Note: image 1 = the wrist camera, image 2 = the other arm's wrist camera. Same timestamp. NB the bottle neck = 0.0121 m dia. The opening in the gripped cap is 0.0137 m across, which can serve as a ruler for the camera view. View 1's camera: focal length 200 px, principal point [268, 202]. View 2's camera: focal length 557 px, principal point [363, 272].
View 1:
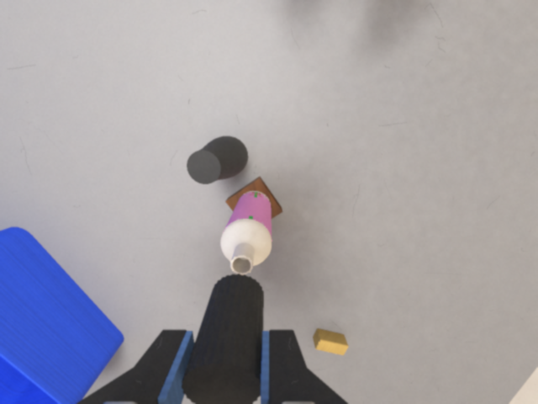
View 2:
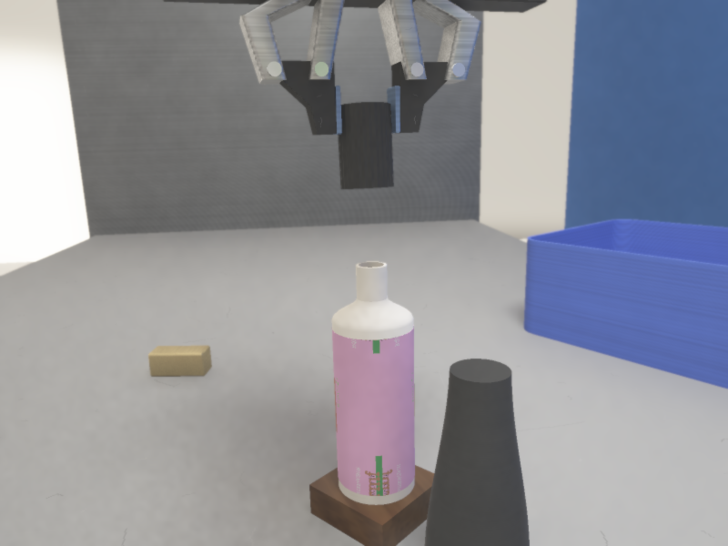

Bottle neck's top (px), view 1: [241, 265]
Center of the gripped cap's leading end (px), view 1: [238, 294]
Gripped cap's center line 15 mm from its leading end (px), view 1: [231, 333]
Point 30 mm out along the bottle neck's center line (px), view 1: [231, 312]
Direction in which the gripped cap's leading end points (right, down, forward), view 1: [-0.01, -0.36, 0.93]
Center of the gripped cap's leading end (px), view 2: [367, 187]
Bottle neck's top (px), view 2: [371, 264]
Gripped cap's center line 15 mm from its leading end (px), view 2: [365, 145]
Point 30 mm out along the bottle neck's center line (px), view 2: [369, 186]
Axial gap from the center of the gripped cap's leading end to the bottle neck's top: 30.2 mm
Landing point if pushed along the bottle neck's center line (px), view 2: [369, 269]
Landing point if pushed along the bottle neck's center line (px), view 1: [246, 250]

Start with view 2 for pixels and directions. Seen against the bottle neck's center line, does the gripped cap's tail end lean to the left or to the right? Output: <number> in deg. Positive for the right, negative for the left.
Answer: -1.2

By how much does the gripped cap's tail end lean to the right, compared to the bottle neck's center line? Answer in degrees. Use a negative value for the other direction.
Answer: -1.2

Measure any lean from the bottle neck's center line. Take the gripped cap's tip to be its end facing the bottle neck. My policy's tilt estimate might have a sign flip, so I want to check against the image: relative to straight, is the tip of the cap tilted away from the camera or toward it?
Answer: The tip is tilted toward the camera.

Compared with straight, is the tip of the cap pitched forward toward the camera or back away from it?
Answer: The tip is pitched forward toward the camera.

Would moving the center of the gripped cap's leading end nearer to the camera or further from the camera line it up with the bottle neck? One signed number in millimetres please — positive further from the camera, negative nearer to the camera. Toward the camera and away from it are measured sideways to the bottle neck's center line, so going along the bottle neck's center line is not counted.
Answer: +9.4

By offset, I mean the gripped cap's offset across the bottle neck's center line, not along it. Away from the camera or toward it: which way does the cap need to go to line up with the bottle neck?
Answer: away

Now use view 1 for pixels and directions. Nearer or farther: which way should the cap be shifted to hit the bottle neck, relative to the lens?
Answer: Farther
